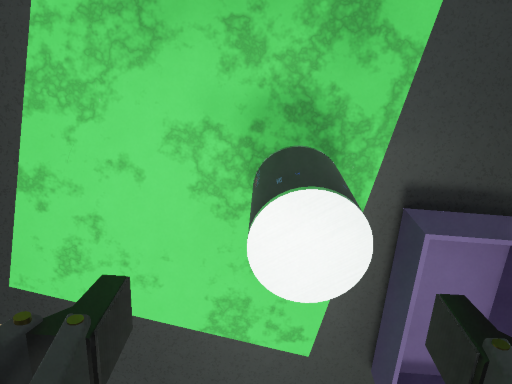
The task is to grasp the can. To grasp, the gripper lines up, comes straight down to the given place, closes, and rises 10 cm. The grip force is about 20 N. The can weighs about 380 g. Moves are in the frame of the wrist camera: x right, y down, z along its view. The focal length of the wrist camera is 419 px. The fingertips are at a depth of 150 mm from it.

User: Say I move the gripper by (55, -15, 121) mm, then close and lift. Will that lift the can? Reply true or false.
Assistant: false

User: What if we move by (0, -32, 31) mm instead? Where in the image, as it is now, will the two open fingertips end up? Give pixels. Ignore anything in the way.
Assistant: (153, 209) and (400, 223)

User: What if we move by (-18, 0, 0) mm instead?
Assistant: (81, 302) and (379, 319)

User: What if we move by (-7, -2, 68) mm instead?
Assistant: (157, 265) and (363, 277)
